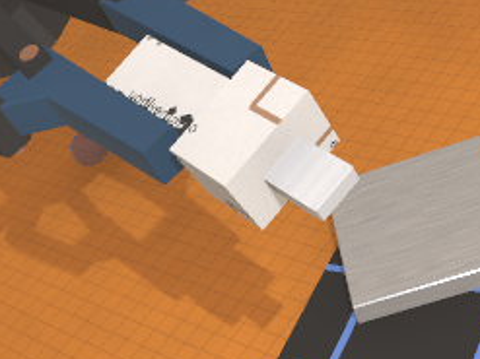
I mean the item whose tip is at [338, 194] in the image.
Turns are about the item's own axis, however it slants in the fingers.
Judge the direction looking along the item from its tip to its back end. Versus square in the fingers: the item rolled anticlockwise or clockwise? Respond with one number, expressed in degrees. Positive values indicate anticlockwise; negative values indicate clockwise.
8
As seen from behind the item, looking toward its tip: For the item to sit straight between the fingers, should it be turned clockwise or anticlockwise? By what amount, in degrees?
Anticlockwise, 8°
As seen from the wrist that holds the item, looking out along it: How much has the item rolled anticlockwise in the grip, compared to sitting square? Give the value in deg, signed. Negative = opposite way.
-8
